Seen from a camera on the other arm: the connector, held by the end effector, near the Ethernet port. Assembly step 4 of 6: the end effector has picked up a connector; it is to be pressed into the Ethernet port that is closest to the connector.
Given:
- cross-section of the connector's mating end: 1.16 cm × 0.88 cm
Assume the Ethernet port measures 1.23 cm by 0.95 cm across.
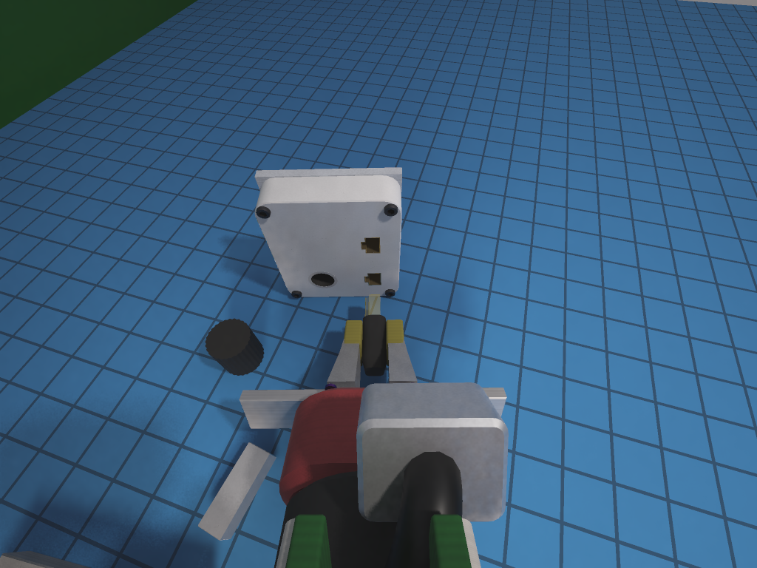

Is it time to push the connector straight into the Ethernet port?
Yes. It's lined up and straight, so guide it straight in.

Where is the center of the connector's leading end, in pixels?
(374, 299)

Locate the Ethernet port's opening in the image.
(374, 279)

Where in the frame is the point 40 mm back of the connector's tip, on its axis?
(374, 363)

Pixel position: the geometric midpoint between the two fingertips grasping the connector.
(374, 331)

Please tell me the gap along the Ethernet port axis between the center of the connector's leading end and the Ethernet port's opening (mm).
14.6 mm

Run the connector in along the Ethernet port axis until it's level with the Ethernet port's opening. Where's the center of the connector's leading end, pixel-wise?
(374, 279)

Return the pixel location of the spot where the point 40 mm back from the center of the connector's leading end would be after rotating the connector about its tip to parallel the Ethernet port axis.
(374, 363)
